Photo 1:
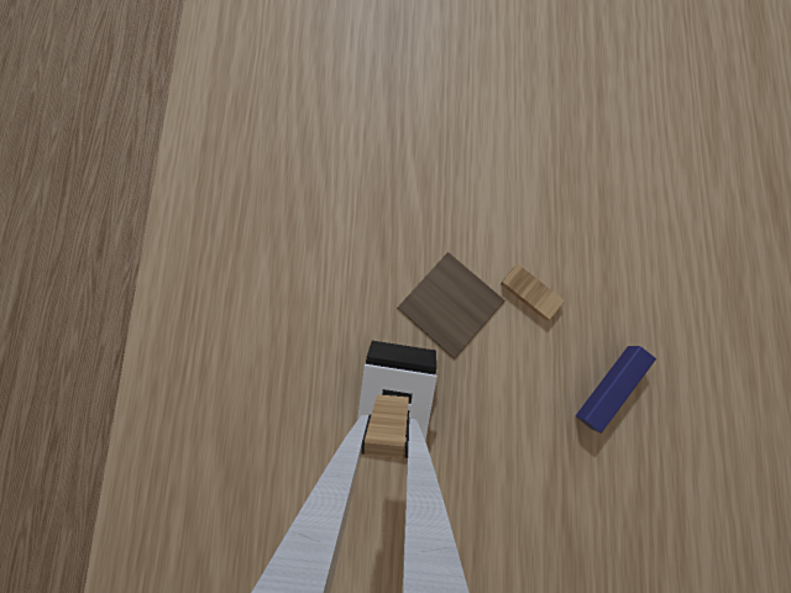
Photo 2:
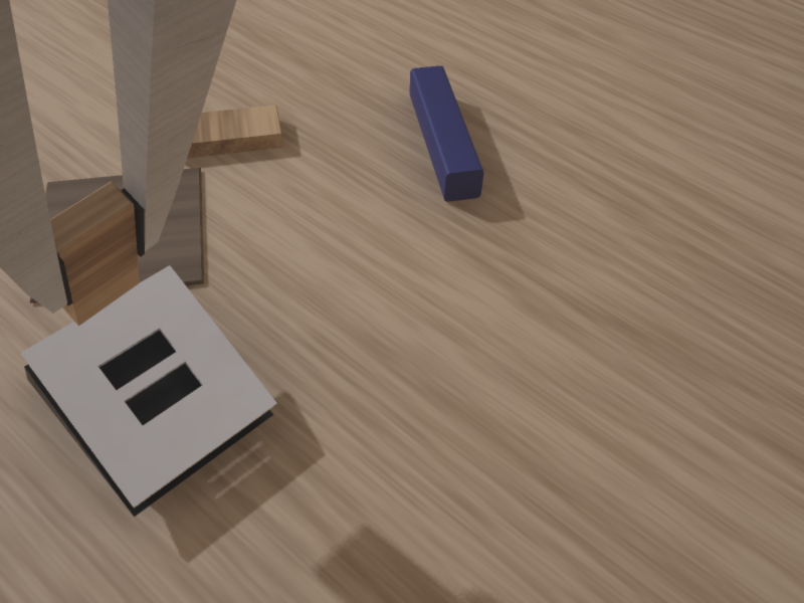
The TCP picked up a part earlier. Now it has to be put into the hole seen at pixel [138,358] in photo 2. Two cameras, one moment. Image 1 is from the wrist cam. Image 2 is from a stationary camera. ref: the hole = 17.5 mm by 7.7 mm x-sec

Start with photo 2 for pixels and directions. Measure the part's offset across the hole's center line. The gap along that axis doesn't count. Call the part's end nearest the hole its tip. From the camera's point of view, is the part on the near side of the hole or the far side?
The far side.

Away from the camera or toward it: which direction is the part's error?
Away from the camera.

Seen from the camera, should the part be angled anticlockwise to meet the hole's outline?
No

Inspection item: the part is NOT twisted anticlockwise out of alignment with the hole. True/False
False

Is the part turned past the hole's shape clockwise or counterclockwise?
counterclockwise

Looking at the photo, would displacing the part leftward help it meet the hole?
No

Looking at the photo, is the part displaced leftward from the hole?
Yes
